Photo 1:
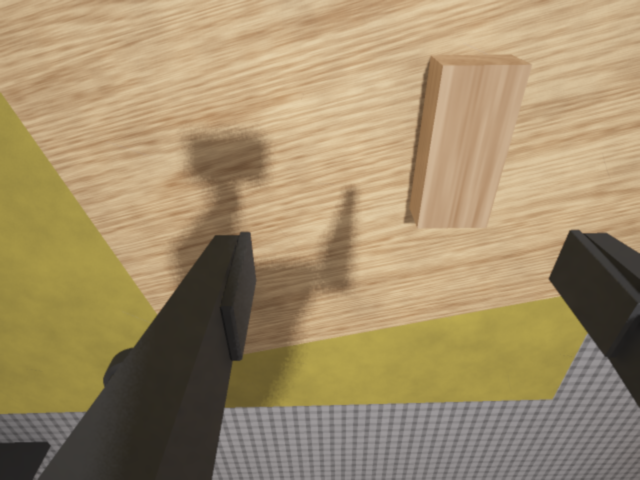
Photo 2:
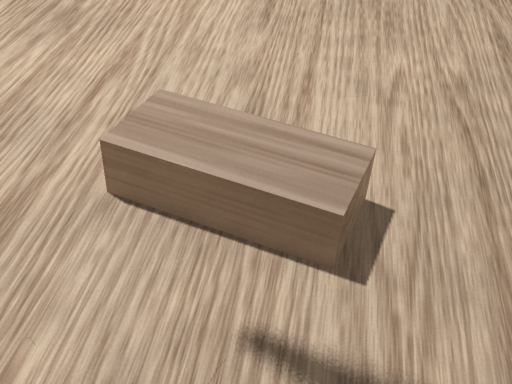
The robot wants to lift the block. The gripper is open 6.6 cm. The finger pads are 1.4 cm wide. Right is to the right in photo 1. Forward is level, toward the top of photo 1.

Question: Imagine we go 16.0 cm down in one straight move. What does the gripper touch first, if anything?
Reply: Nothing
